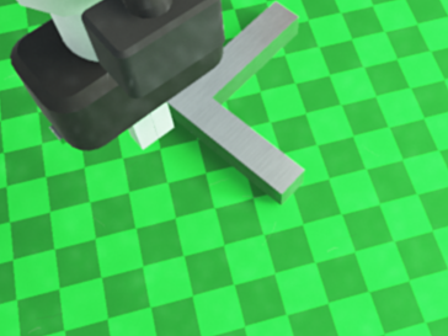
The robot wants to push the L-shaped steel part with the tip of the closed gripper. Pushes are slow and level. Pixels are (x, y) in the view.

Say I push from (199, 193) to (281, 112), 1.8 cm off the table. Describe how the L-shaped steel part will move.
It slides, and turns counterclockwise by about 30° (seen from above).
